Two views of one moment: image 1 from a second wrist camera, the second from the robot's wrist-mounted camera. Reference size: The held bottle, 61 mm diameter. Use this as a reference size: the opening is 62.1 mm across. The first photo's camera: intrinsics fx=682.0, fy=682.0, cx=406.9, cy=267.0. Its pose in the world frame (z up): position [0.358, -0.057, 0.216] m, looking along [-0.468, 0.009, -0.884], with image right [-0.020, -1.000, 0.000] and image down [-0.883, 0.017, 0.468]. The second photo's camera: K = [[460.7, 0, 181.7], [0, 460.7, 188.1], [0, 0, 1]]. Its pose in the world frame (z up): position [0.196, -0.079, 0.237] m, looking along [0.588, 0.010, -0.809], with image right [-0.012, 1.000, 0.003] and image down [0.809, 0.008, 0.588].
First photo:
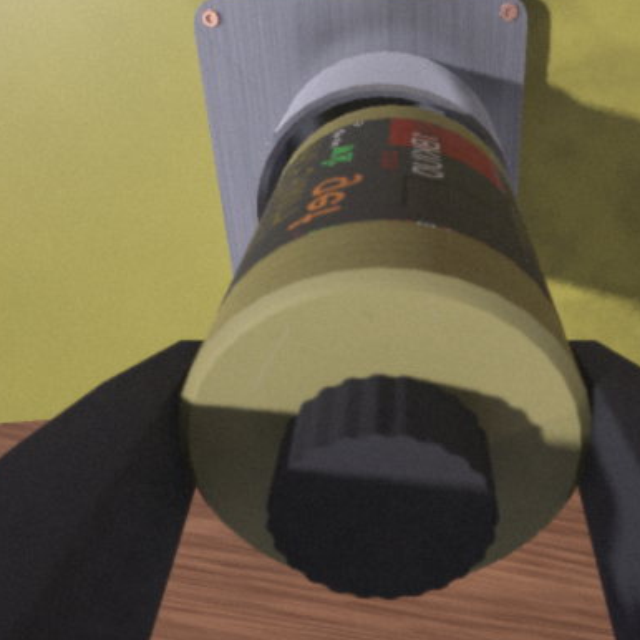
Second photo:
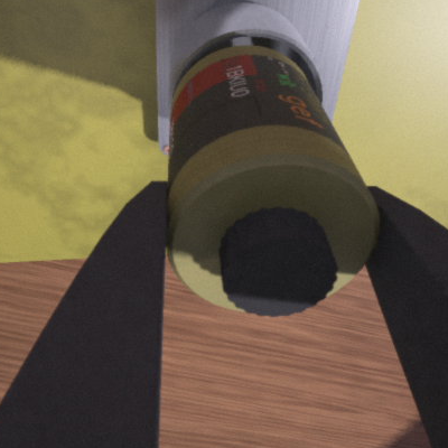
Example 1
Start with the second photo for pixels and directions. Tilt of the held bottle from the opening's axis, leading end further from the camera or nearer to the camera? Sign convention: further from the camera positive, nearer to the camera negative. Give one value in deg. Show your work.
If it were straight, the held bottle would be seen about 28° from end-on
It's seen about 28° from end-on
Its tail end leans 28 - 28 = 0°
So: 0
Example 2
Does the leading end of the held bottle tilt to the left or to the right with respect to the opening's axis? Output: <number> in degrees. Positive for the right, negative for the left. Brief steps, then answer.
Leading end at x=240, y=113
50 mm back along its center line: x=256, y=179
If it were straight, that would be at x=256, y=179
The difference has a component of 0.0 px to the left
At about 2.93 px/mm, that's 0.0 / 2.93 = 0.0 mm
Its tail end leans asin(0.0 / 50) = 0° that way
So: 0
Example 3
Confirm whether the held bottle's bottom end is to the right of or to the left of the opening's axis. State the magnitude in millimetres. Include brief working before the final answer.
Leading end at x=240, y=113, opening at x=246, y=108
Gap along the axis ≈ 3.9 mm
Pushed straight in, it lands at x=239, y=109
Its miss has a component of 6.6 px to the left
Scale that way ≈ 2.31 px/mm
Offset = 6.6 / 2.31 = 2.9 mm
So: Left, 2.9 mm
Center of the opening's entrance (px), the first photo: x=383, y=217
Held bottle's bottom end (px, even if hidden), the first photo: x=394, y=221
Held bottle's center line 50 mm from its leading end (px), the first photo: x=390, y=329
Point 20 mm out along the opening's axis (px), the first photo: x=381, y=251
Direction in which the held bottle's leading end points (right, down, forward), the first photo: [0.00, -0.47, 0.88]
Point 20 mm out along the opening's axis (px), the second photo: x=252, y=130
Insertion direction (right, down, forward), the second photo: [0.00, -0.59, 0.81]
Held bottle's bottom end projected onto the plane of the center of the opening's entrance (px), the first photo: x=394, y=215
